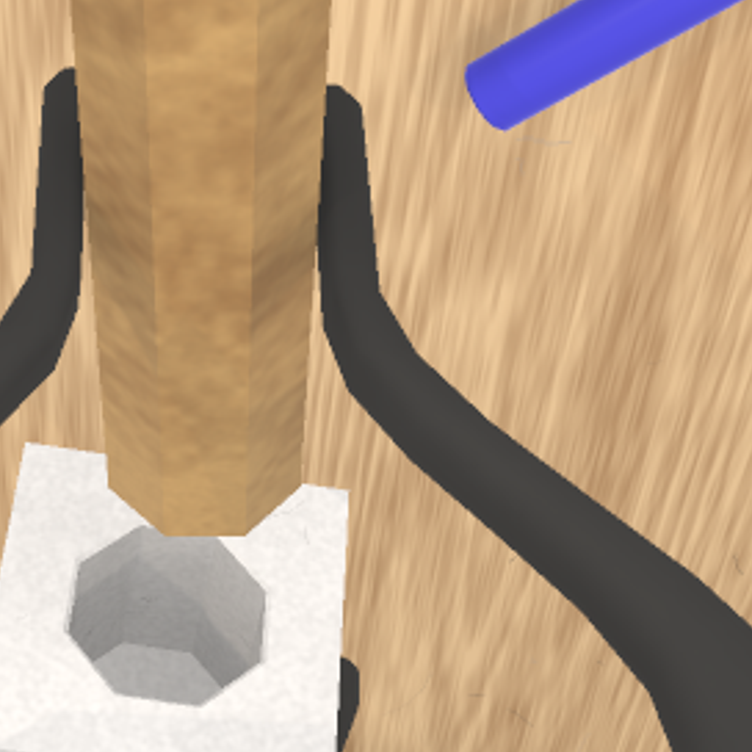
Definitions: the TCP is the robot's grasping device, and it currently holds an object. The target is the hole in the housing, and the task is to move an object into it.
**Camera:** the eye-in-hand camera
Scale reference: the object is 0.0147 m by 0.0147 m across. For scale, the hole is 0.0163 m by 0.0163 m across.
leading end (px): [203, 454]
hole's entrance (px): [168, 609]
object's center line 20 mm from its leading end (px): [202, 290]
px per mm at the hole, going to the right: 11.8
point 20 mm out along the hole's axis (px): [193, 478]
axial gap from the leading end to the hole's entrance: 19.2 mm
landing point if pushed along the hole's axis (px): [179, 580]
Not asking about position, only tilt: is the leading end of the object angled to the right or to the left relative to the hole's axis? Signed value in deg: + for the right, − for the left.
6
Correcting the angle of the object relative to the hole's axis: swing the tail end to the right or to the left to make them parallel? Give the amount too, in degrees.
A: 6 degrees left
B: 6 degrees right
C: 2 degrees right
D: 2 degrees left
B
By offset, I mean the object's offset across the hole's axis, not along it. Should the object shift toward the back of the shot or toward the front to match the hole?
Toward the front
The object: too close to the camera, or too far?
Too far
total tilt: 6 degrees
